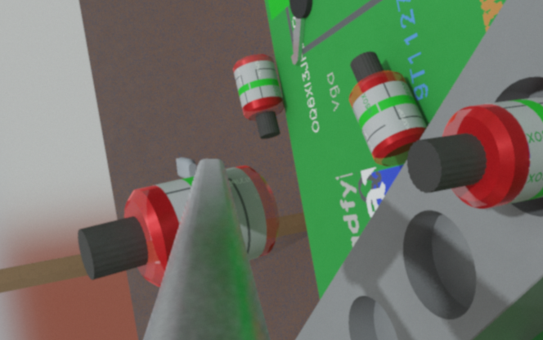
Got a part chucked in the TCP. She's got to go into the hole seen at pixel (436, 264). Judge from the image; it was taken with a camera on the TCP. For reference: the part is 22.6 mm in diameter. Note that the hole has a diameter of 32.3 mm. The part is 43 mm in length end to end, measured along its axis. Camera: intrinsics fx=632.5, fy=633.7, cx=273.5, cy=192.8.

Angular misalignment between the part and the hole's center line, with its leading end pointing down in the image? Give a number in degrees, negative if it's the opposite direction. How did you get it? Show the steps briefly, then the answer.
Leading end at (259, 208)
30 mm back along its center line: (144, 239)
If it were straight, that would be at (139, 230)
The difference has a component of 10.4 px down in the image
At about 4.41 px/mm, that's 10.4 / 4.41 = 2.4 mm
Its rear end leans asin(2.4 / 30) = 5° that way, so its leading end points up in the image
Final answer: -5
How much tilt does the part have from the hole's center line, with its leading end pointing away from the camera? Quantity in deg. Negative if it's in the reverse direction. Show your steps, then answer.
Leading end at (259, 208)
30 mm back along its center line: (144, 239)
If it were straight, that would be at (139, 230)
The difference has a component of 2.0 px towards the camera
At about 0.99 px/mm, that's 2.0 / 0.99 = 2.0 mm
Its rear end leans asin(2.0 / 30) = 4° that way, so its leading end points away from the camera
Final answer: 4
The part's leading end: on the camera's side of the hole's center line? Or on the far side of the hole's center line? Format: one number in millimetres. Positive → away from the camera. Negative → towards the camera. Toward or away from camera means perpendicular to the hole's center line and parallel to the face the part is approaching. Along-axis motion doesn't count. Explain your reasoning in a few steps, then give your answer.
Leading end at (259, 208), hole at (436, 264)
Gap along the axis ≈ 54.9 mm
Pushed straight in, it lands at (435, 177)
Its miss has a component of 19.3 px towards the camera
Scale that way ≈ 2.19 px/mm
Offset = 19.3 / 2.19 = 8.8 mm
Final answer: -8.8
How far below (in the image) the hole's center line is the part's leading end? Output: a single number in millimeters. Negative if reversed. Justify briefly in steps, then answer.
Leading end at (259, 208), hole at (436, 264)
Gap along the axis ≈ 54.9 mm
Pushed straight in, it lands at (435, 177)
Its miss has a component of 85.8 px up in the image
Scale that way ≈ 3.5 px/mm
Offset = 85.8 / 3.5 = 24.5 mm
Final answer: -24.5
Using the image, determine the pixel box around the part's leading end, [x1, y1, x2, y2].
[241, 171, 279, 244]
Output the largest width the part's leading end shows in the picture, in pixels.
75
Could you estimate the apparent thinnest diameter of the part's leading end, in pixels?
34
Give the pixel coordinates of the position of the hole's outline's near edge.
(473, 260)
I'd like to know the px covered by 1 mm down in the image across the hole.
3.5
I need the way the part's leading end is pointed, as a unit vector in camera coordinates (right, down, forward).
[0.85, -0.22, 0.47]
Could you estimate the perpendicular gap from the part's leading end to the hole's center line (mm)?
26.0
